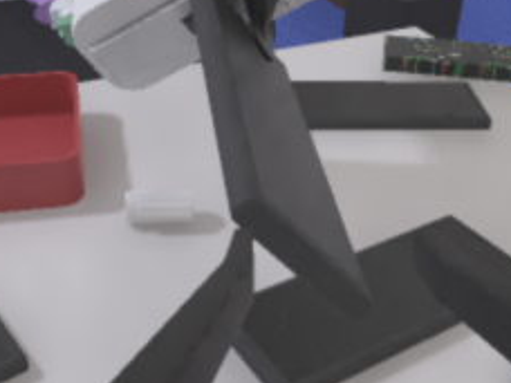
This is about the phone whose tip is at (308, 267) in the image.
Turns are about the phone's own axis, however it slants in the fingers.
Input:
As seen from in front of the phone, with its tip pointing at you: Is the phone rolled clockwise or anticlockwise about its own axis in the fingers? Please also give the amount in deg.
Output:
anticlockwise, 9 degrees

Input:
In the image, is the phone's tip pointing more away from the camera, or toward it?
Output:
toward
